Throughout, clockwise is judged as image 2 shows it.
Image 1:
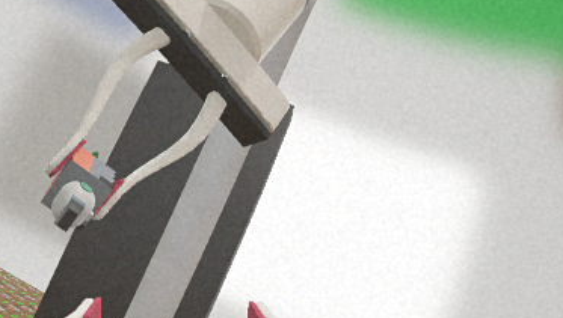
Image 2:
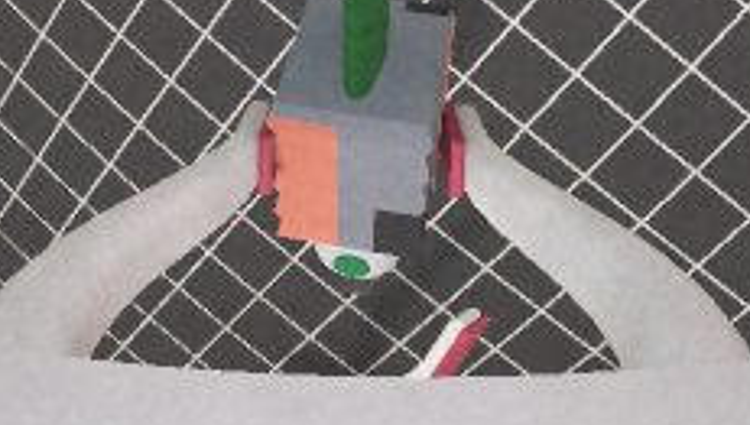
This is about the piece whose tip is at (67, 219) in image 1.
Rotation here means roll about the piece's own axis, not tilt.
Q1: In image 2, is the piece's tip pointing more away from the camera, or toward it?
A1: away
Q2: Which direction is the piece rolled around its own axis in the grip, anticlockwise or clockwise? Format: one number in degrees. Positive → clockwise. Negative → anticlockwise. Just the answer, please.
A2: 10.0
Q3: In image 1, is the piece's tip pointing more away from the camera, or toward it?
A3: toward
